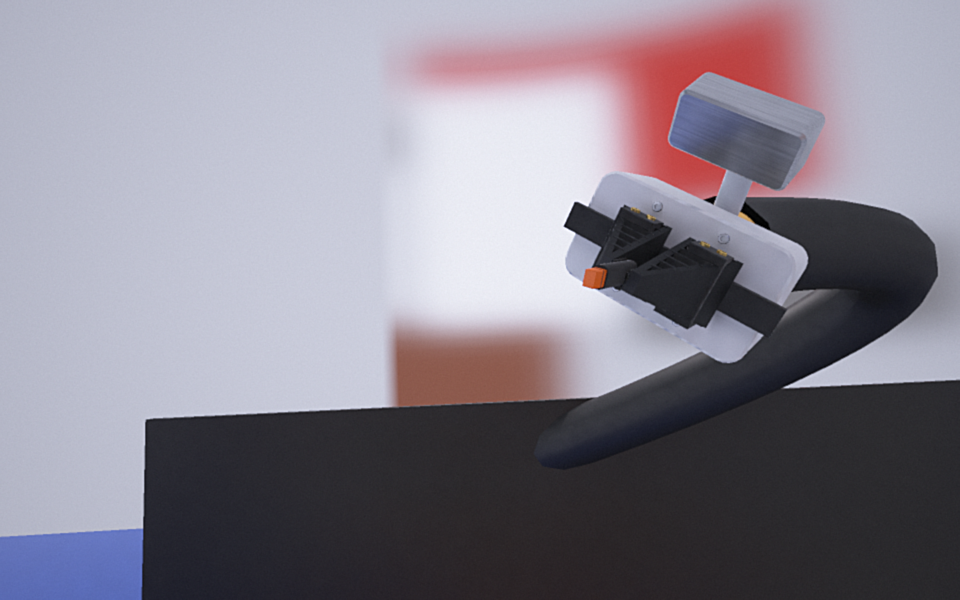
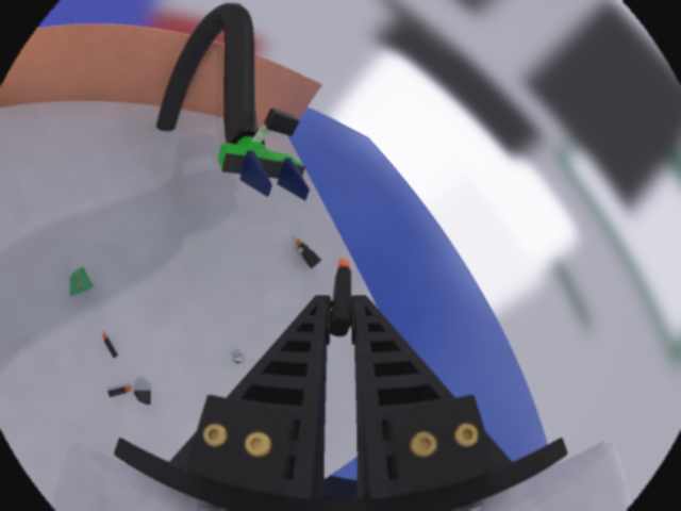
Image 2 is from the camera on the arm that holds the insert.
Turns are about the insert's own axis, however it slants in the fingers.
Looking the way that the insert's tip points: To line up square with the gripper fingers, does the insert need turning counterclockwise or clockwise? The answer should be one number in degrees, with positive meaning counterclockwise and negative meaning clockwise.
14
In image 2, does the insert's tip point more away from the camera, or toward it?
away
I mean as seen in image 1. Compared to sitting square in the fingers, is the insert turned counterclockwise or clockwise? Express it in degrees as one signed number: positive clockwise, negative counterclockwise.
-14
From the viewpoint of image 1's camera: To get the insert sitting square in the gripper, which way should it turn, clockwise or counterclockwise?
clockwise
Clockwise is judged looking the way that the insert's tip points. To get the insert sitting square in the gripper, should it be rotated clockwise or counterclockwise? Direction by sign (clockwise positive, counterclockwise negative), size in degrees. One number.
-14
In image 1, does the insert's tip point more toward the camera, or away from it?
toward
